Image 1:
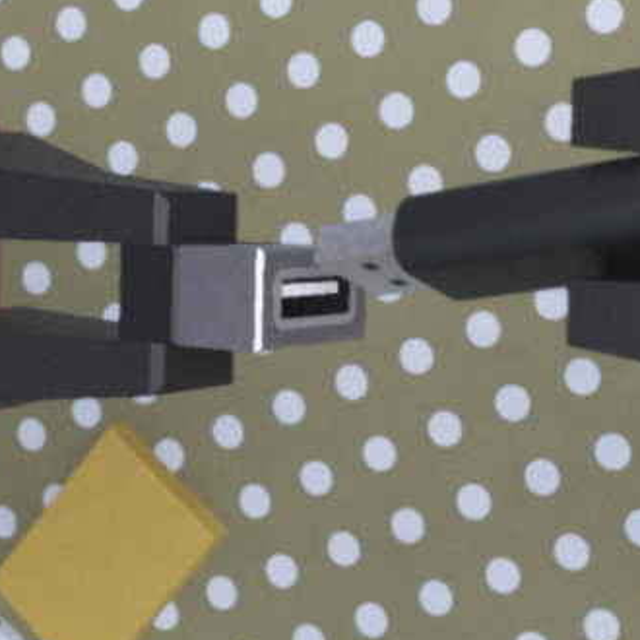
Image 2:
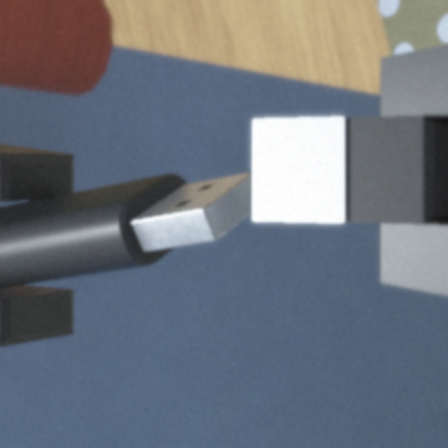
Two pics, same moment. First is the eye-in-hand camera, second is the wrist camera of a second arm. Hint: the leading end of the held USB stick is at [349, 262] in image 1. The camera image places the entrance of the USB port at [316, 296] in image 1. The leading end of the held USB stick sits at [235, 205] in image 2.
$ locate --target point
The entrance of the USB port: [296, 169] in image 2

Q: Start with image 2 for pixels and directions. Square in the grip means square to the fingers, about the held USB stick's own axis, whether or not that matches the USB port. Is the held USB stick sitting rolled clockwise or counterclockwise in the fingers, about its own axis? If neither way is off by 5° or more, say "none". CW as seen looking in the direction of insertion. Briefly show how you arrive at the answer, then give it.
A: Across its tip, its midline runs from [229, 189] to [241, 221]
Square in the fingers, that would run from [233, 187] to [237, 222]
So it's rolled about 22° clockwise
So: Clockwise
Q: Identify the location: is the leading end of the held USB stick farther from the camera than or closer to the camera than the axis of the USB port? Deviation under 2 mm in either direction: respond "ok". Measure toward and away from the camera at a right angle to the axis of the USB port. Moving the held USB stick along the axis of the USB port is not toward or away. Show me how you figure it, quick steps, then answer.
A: Image 2: tip at [235, 205], USB port at [296, 169]
Image 1: tip at [349, 262], USB port at [316, 296]
Let g be the gap along the axis, d the offset away from image 2's camera, and s the offset downward in image 2
s ≈ 4.6 mm
In image 2 it looks 7.7 mm out along the axis: 0.83 g - 0.56 d + 0.01 s = 7.7
In image 1 it looks 3.4 mm out along the axis: 0.75 g + 0.65 d - 0.07 s = 3.4
Solving: g = 7.4 mm, d = -2.8 mm
So: Closer
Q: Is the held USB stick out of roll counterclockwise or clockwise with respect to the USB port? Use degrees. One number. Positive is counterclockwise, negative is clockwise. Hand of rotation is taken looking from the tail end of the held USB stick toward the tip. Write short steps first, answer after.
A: Across its tip, its midline runs from [229, 189] to [241, 221]
Matched to the USB port, that would run from [233, 187] to [237, 222]
So it's rolled about 22° clockwise
So: -22
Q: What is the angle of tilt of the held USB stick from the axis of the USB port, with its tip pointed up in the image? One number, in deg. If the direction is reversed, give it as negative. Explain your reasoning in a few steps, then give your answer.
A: Tip at [235, 205]
30 mm back along its center line: [65, 235]
If it were straight, that would be at [63, 202]
The difference has a component of 33.0 px down in the image
At about 7.15 px/mm, that's 33.0 / 7.15 = 4.6 mm
Its tail end leans asin(4.6 / 30) = 9° that way, so its tip points up in the image
So: 9
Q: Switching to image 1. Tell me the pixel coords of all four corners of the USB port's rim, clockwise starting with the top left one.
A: [281, 278], [350, 274], [349, 313], [280, 319]
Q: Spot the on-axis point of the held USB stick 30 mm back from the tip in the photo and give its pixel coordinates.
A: [569, 228]
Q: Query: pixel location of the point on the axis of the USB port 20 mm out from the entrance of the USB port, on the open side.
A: [451, 305]
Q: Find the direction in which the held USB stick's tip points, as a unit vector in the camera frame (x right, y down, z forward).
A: [-0.88, 0.14, 0.46]
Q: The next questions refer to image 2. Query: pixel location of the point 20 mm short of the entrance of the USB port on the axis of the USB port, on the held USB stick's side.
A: [173, 169]
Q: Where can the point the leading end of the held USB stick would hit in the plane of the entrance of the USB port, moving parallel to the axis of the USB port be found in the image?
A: [283, 206]
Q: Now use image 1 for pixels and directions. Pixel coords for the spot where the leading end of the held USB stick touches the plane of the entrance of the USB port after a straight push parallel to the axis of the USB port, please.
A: [301, 260]
